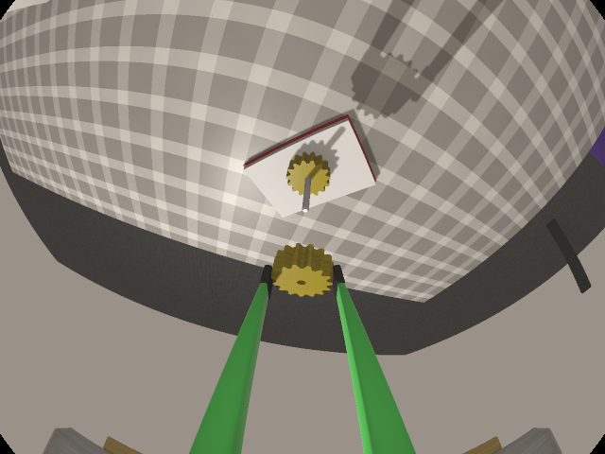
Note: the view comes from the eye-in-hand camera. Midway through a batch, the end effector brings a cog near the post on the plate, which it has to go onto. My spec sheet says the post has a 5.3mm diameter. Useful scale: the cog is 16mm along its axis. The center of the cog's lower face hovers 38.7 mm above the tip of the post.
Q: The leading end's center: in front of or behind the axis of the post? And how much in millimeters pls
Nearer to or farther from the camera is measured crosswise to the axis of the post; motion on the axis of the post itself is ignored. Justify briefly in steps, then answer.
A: Leading end at (304,261), post at (305,210)
Gap along the axis ≈ 38.7 mm
Pushed straight on, it lands at (307,220)
Its miss has a component of 9.3 px away from the viewer
Scale that way ≈ 0.95 px/mm
Offset = 9.3 / 0.95 = 9.8 mm
Answer: 9.8 mm behind

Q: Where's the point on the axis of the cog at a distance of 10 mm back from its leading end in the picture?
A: (302,274)

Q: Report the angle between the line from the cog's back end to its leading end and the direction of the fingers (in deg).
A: 25

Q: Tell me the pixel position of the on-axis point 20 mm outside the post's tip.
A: (303,230)

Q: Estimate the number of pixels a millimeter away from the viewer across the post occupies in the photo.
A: 1.0

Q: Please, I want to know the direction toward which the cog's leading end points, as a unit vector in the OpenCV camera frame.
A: [0.11, -0.72, 0.69]

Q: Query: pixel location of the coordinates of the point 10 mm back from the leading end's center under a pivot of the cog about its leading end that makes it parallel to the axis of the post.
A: (303,274)
